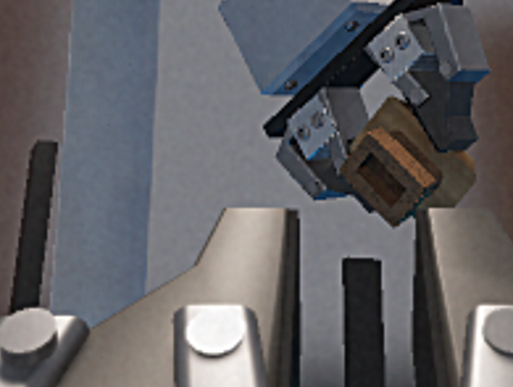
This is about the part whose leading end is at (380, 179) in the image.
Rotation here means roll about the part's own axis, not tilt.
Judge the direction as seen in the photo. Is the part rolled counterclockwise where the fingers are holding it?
Yes
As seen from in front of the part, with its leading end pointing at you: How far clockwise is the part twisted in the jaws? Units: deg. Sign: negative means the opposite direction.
-10
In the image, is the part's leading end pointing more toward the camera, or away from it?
Toward
